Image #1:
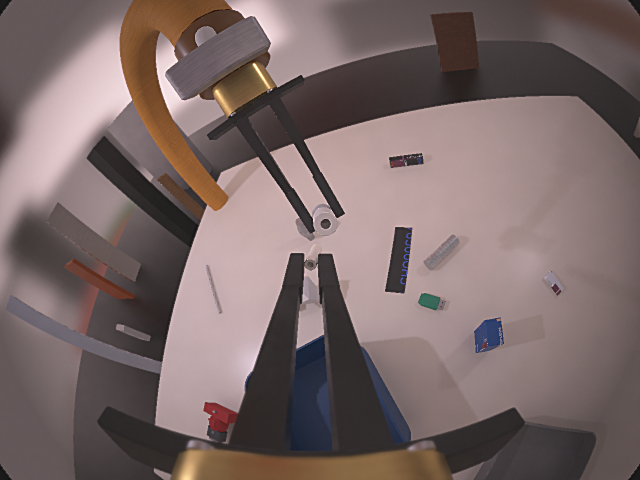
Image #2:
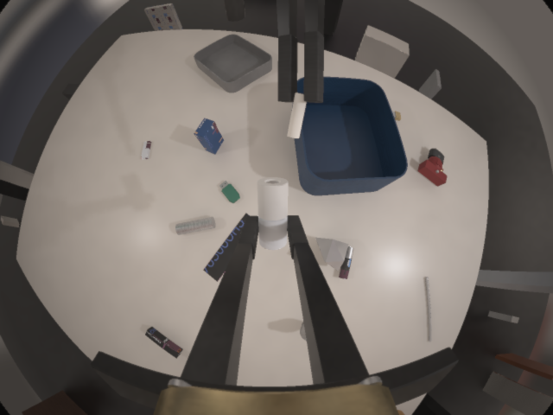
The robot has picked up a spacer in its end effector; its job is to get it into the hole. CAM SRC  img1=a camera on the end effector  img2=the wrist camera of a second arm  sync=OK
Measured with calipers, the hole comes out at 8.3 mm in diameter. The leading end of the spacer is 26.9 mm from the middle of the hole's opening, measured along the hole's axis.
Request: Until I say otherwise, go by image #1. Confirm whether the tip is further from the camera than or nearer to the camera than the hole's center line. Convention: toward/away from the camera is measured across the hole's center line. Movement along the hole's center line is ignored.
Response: Further
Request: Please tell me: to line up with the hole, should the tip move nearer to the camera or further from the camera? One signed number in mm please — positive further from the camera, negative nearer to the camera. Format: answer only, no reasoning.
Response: -9
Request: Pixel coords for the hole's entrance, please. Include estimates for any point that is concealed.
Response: (325, 224)
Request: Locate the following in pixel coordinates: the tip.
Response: (316, 248)
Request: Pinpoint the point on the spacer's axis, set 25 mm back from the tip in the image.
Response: (310, 263)
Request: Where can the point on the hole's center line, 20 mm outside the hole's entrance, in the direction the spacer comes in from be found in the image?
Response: (327, 230)
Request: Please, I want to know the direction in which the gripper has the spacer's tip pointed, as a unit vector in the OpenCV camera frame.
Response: [0.13, -0.32, 0.94]
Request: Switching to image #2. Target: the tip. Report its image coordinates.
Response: (293, 137)
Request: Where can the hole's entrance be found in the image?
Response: (272, 181)
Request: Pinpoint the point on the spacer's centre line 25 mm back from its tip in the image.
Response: (300, 97)
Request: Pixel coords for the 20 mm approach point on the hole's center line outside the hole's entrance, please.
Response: (272, 149)
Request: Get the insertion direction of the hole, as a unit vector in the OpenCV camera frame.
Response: [0.00, 0.92, 0.40]
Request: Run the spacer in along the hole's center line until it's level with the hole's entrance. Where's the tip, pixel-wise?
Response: (292, 178)
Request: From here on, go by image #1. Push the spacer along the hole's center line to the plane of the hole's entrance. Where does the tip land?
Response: (315, 237)
